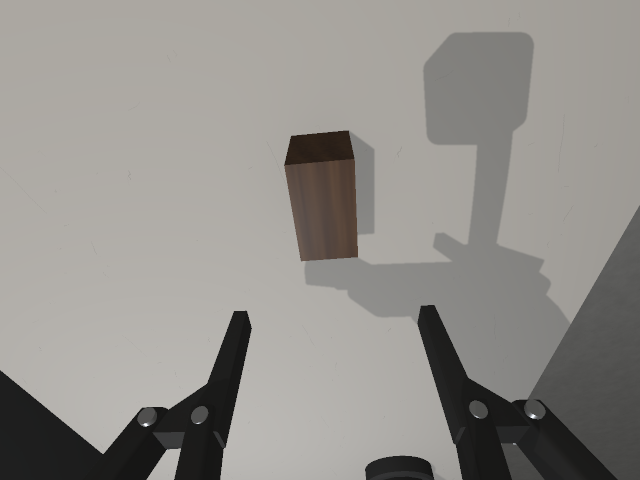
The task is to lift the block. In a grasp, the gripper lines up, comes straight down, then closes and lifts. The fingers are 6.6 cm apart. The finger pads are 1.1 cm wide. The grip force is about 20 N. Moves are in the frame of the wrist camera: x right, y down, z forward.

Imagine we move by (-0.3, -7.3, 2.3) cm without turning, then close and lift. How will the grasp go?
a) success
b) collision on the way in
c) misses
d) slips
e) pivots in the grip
a

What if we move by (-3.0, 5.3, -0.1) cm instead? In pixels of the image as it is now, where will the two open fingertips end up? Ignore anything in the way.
(171, 456) and (341, 454)

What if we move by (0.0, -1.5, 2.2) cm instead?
(259, 276) and (404, 271)
